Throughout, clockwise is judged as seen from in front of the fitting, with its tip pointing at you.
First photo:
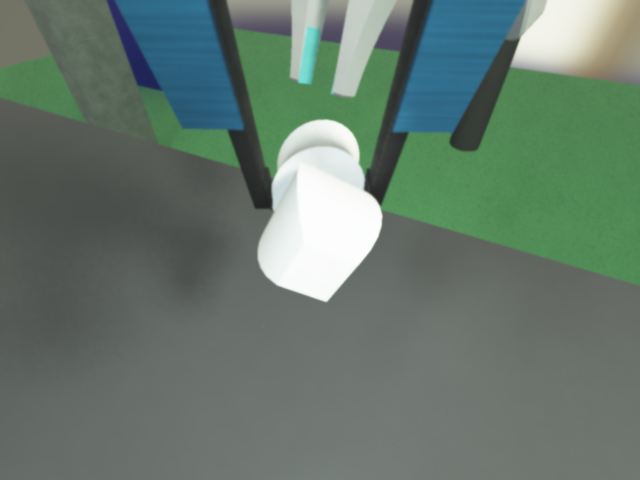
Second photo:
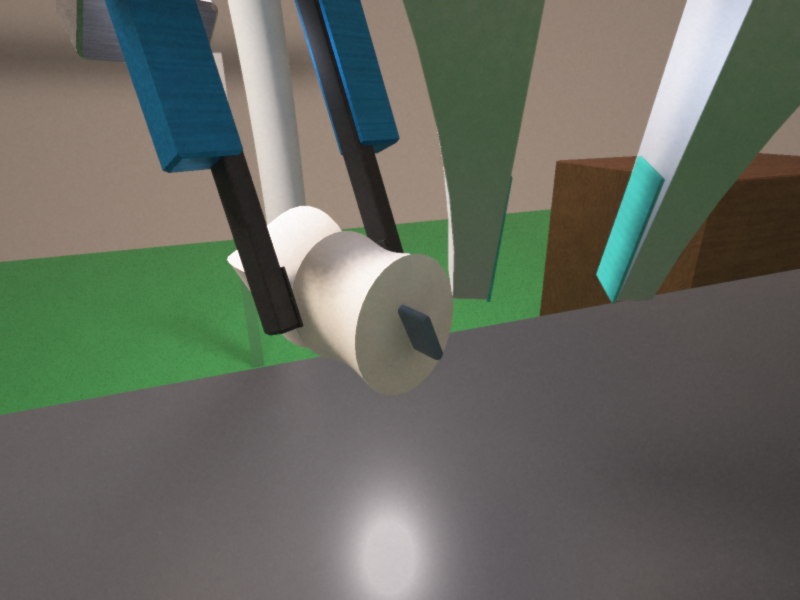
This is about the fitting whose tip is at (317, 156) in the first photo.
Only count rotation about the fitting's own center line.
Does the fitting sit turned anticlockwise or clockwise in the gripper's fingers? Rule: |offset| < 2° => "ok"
Anticlockwise

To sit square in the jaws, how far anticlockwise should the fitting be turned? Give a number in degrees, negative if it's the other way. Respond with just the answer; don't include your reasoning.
-27.2
